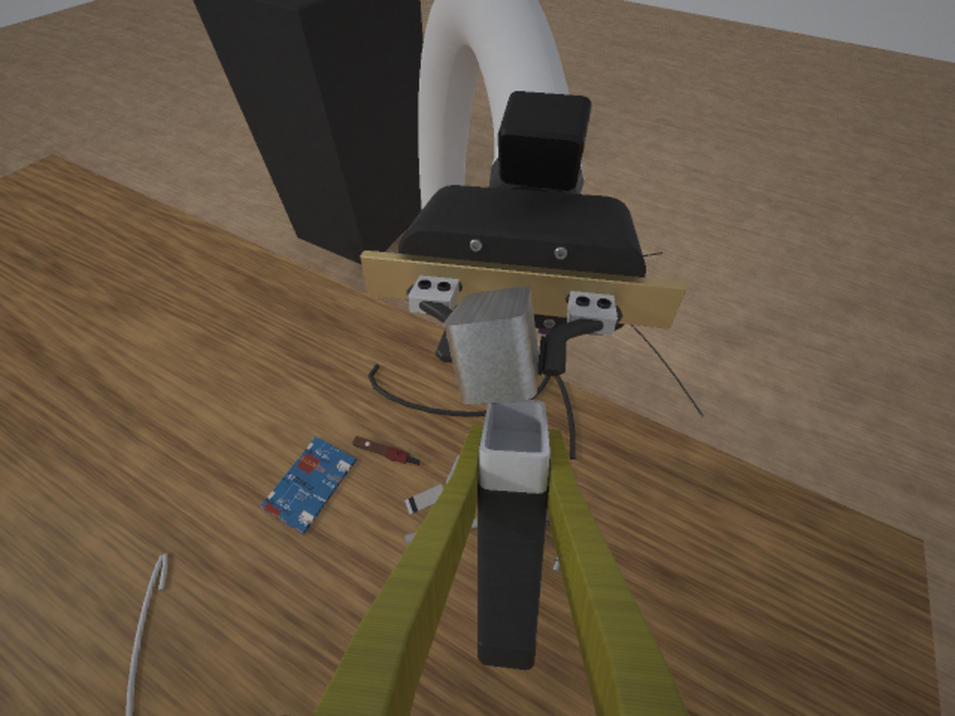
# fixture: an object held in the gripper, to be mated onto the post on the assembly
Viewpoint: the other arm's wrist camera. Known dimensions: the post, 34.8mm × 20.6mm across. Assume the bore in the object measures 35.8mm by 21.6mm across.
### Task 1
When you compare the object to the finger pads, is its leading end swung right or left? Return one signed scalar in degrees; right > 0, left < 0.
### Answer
14

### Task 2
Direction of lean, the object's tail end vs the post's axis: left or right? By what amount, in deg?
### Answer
left, 10°

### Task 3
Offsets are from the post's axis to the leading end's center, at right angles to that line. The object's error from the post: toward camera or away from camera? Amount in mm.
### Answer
Away from camera, 10 mm.

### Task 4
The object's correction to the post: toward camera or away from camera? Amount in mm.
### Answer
Toward camera, 10 mm.

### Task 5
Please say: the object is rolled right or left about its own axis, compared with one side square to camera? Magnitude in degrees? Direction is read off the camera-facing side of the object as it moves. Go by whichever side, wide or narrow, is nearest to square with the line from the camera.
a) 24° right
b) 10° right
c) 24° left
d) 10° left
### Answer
d

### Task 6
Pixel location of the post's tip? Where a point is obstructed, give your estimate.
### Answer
[515, 424]

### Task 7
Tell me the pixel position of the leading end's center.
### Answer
[503, 375]

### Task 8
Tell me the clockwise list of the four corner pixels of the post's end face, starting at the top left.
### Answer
[488, 397], [544, 400], [550, 458], [478, 453]

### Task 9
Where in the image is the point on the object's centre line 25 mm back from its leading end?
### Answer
[491, 304]

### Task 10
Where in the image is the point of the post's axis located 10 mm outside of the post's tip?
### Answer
[516, 396]

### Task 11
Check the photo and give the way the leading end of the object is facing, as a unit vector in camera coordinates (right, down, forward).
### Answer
[0.17, 0.92, 0.36]

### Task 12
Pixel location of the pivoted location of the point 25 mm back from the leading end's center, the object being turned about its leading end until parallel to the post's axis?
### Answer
[505, 303]

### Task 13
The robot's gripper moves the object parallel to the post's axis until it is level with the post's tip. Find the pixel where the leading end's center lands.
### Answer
[502, 408]

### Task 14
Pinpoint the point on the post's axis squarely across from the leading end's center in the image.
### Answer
[517, 389]
